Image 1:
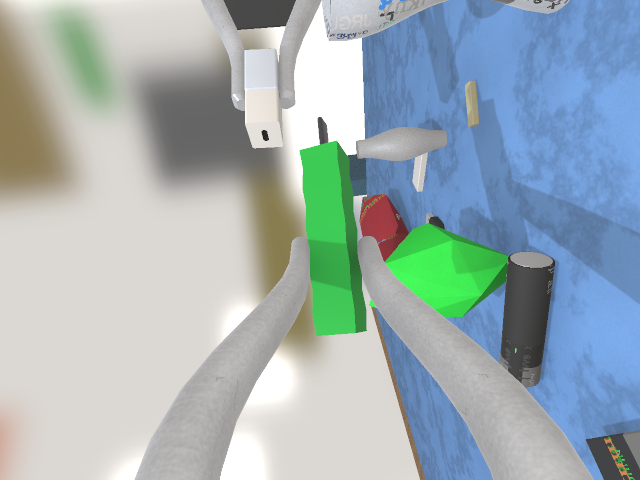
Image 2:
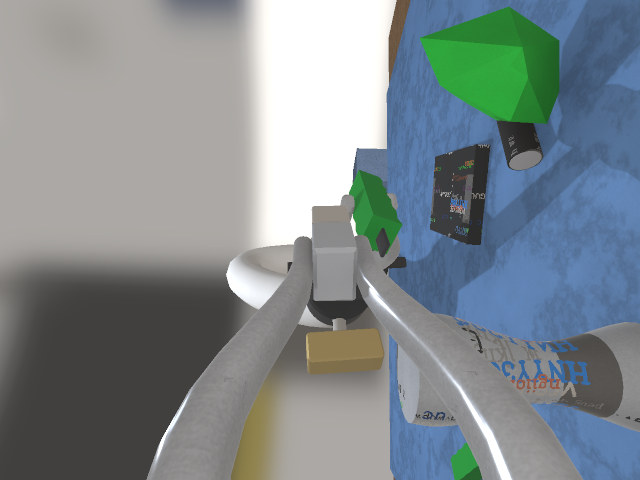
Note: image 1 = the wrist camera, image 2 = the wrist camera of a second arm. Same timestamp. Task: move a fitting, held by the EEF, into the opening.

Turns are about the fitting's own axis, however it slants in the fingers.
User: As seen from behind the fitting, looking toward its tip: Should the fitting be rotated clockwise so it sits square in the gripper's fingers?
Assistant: Yes
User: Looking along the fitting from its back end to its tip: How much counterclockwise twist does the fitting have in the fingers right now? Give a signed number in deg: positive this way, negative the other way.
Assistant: 20.8
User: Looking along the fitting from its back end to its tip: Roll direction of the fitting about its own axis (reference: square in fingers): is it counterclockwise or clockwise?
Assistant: Counterclockwise
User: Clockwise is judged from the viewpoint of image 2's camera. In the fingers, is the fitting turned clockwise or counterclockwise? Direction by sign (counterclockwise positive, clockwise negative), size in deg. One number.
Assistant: -20.8
